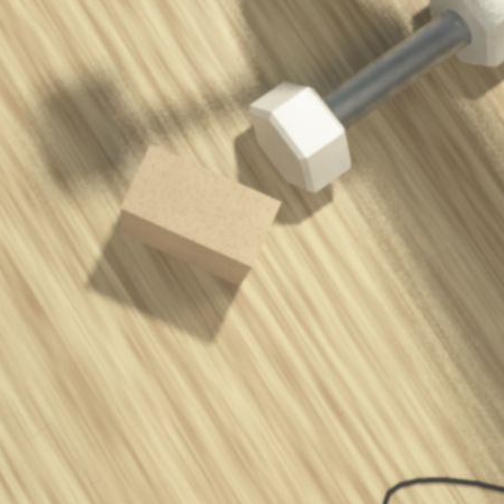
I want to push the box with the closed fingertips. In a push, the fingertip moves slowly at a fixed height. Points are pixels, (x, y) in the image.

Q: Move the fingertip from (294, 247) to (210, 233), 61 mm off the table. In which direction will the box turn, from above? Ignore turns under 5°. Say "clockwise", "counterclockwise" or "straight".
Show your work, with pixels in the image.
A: In the image, it goes mostly left.
The center of mass is at (197, 218). Projected to the push's height, it's at (200, 206).
The push's line passes below the center of mass.
Pushing left, below the center of mass, turns it clockwise.
Answer: clockwise
